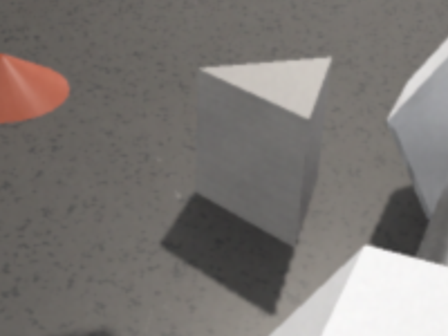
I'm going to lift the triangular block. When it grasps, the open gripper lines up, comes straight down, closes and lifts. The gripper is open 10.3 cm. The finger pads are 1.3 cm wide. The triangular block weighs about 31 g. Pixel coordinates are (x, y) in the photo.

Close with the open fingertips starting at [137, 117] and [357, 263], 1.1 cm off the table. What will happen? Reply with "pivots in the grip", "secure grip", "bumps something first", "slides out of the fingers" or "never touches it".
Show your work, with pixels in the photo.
Way in: clear.
The fingers overlap it by 3.4 cm from their tips.
Width at the pads: 4.2 cm
Once gripped, the pads press on it head-on.
Weight: about 31 g
Center of mass: [274, 145], 1.1 cm horizontally from the middle of where it's gripped
The pads can hold that.
Answer: secure grip
